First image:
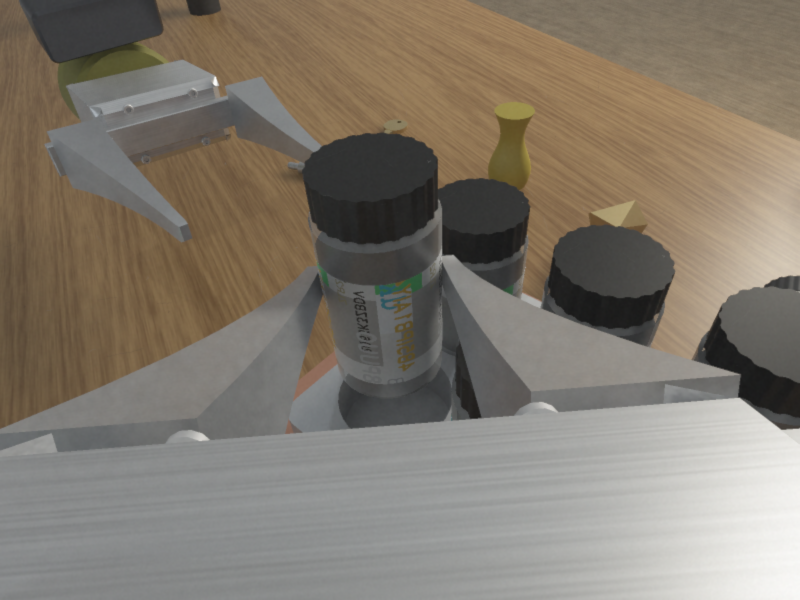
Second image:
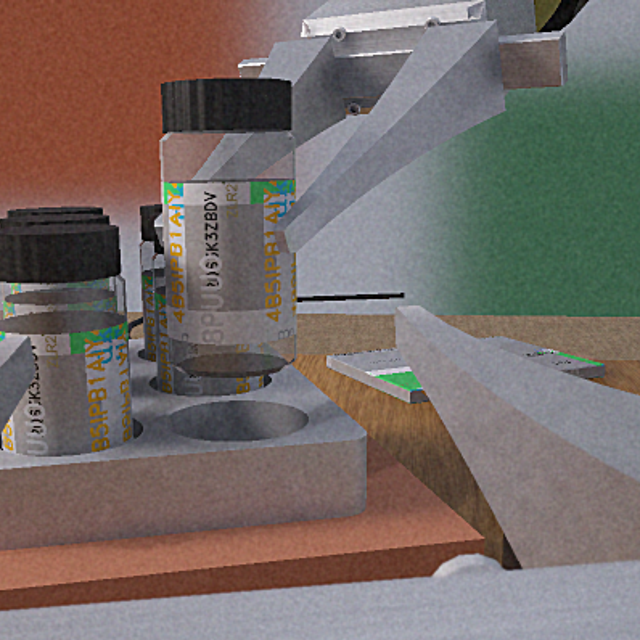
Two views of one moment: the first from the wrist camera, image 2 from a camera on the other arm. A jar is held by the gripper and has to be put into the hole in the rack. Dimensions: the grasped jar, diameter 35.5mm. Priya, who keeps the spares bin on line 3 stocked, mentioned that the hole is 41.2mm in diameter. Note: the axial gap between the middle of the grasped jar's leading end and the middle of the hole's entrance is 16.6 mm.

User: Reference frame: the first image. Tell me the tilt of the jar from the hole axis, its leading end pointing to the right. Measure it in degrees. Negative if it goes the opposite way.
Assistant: 0
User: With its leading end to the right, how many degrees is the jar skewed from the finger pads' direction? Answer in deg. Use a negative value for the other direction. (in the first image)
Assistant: 0
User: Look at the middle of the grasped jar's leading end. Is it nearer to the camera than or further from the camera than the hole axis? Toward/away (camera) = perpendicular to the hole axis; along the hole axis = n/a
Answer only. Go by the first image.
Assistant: further
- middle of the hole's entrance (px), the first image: (395, 394)
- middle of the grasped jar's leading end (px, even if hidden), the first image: (389, 359)
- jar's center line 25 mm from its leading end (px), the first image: (384, 307)
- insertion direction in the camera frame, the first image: [0.06, 0.73, 0.68]
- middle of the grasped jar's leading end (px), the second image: (232, 364)
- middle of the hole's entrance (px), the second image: (236, 419)
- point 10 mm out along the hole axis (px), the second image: (236, 385)
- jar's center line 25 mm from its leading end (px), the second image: (230, 274)
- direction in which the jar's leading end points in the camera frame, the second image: [0.02, 0.97, 0.25]
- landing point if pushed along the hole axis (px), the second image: (234, 421)
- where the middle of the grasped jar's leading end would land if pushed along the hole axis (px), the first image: (393, 389)
